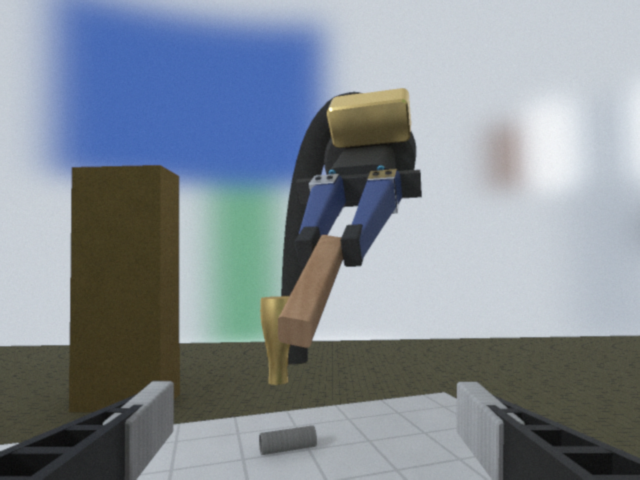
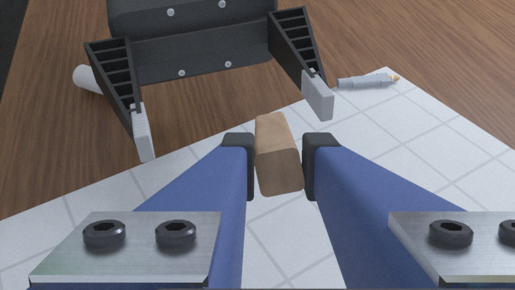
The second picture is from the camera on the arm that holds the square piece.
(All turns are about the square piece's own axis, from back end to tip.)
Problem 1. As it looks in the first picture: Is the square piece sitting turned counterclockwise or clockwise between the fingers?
Clockwise

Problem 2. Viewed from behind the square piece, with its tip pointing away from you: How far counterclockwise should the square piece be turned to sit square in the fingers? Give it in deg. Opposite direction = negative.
-12

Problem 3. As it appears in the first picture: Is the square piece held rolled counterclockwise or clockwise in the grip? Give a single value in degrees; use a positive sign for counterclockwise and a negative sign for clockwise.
-12
